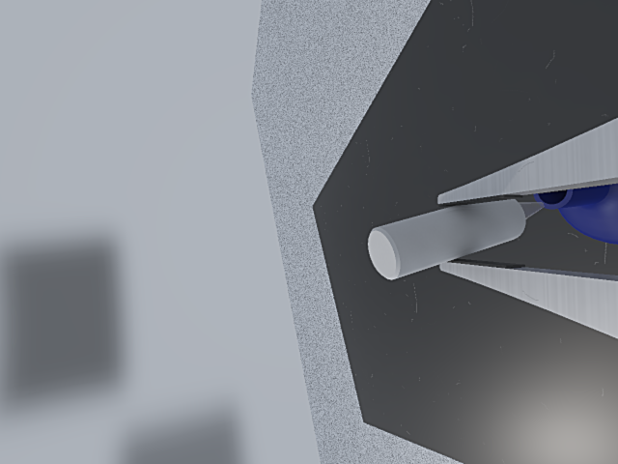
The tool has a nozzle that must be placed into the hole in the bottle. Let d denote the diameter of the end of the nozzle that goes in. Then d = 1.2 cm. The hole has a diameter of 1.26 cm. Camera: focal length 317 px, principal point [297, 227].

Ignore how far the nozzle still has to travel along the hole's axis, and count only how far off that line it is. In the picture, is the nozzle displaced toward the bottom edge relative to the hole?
Yes

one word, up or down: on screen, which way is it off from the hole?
down

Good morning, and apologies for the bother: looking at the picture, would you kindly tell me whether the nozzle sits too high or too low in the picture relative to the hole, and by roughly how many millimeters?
Too low, by 6 mm

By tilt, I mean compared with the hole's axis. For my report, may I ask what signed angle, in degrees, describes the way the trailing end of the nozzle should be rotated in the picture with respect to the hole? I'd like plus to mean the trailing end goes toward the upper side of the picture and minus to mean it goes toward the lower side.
+8°
